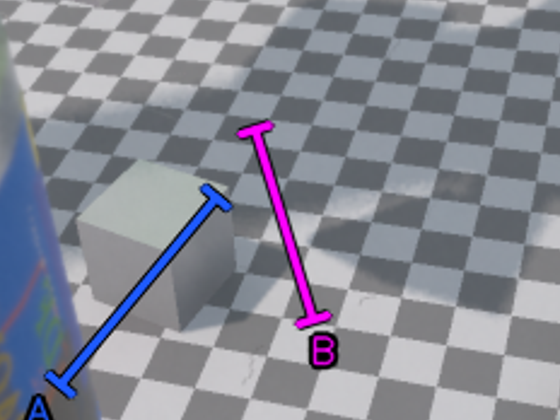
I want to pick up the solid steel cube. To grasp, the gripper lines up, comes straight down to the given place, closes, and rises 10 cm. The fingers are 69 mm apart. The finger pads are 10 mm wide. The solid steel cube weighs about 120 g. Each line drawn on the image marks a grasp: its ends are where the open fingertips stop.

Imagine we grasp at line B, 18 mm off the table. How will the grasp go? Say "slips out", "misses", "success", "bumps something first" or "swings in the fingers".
misses
